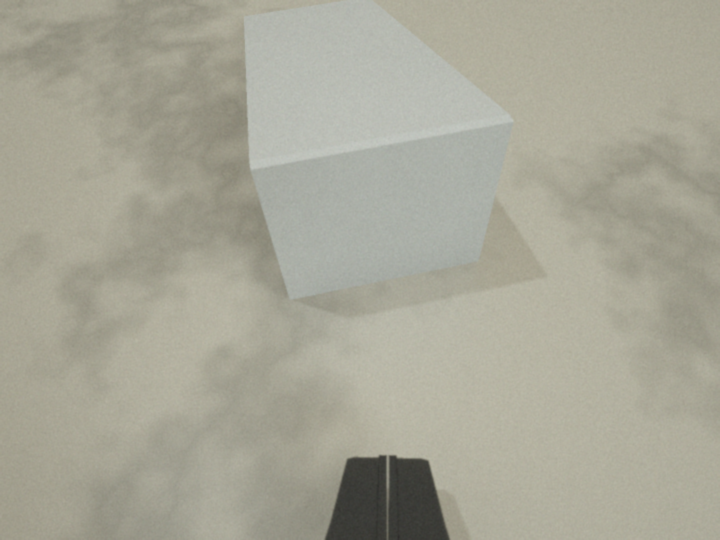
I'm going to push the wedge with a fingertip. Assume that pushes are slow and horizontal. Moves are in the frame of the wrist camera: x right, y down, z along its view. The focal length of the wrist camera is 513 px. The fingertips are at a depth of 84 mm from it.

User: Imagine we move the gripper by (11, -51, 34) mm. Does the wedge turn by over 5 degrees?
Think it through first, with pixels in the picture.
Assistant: The push goes from (387, 472) to (428, 194).
In the picture, it goes mostly up.
The center of mass is at (346, 116). Projected to the push's height, it's at (347, 125).
The push's line passes right of the center of mass.
Pushing up, right of the center of mass, turns it counterclockwise.
Answer: Yes

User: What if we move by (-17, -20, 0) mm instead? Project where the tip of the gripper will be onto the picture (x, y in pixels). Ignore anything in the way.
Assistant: (283, 349)

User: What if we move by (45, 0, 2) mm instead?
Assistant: (657, 467)

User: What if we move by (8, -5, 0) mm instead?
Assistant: (438, 444)

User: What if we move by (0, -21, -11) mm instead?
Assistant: (392, 354)
